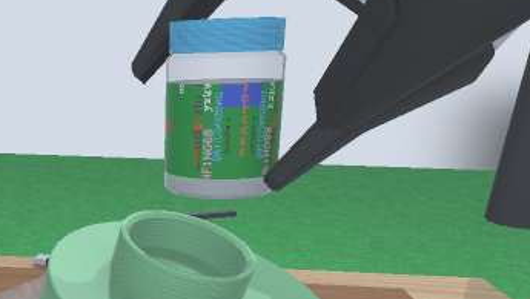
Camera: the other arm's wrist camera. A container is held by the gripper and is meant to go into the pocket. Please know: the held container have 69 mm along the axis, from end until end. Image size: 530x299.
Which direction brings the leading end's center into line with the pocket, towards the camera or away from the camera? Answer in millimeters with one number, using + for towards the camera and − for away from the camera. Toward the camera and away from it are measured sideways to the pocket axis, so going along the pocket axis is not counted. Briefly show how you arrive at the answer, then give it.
Leading end at [219, 188], pocket at [189, 241]
Gap along the axis ≈ 22.3 mm
Pushed straight in, it lands at [203, 232]
Its miss has a component of 13.0 px away from the camera
Scale that way ≈ 0.88 px/mm
Offset = 13.0 / 0.88 = 14.8 mm
=> +14.8

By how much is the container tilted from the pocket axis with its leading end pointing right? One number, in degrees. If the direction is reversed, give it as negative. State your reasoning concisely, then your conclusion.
Leading end at [219, 188]
50 mm back along its center line: [224, 69]
If it were straight, that would be at [259, 75]
The difference has a component of 35.2 px left
At about 2.46 px/mm, that's 35.2 / 2.46 = 14.3 mm
Its tail end leans asin(14.3 / 50) = 17° that way, so its leading end points right
=> +17

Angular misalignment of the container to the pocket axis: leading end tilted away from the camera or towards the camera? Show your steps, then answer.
If it were straight, the container would be seen about 71° from end-on
It's seen about 79° from end-on
Its tail end leans 79 - 71 = 8° away from the camera, so its leading end points towards the camera
=> towards
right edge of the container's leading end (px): [270, 189]
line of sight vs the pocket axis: 66°
